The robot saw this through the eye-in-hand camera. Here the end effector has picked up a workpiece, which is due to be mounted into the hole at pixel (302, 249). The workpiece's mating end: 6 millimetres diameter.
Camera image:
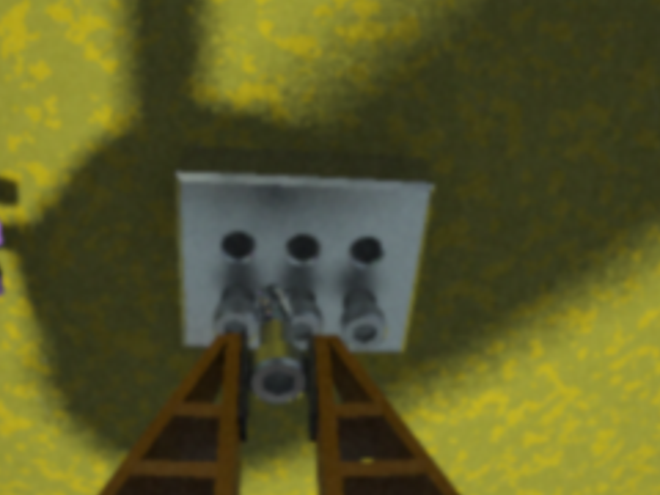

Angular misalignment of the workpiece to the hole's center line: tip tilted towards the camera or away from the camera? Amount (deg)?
1° away
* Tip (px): [274, 296]
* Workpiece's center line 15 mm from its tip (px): [276, 349]
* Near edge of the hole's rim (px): [302, 235]
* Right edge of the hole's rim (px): [318, 249]
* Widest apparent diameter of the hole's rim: 32 px
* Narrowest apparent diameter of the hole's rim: 27 px
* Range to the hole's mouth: 13.3 cm
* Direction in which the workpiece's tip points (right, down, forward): [-0.08, -0.50, 0.86]
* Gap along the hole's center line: 16.5 mm
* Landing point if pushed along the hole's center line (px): [274, 247]
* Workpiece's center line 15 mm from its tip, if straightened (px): [273, 351]
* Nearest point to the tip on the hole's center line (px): [305, 298]
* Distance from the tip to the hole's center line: 5.6 mm
